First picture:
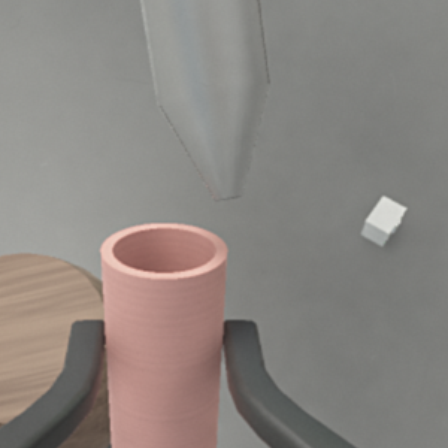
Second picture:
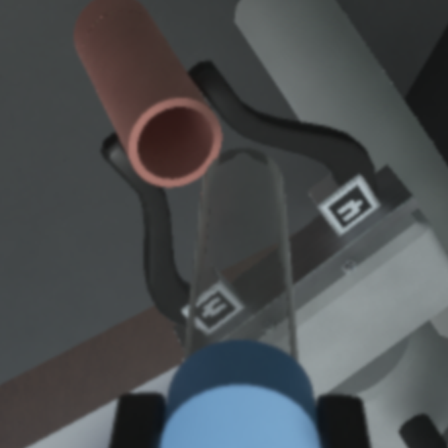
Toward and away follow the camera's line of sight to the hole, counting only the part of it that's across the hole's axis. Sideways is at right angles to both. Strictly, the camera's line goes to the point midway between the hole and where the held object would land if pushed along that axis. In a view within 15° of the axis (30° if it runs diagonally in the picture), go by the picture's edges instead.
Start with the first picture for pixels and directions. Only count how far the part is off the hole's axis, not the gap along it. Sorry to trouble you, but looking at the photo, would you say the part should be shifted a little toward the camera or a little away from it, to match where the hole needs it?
away
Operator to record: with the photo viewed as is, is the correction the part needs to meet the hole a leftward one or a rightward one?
Leftward
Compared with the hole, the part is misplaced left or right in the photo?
Right
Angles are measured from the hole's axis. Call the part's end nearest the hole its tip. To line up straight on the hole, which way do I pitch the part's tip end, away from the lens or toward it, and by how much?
Away from the lens, 19.1°
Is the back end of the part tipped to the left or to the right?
left
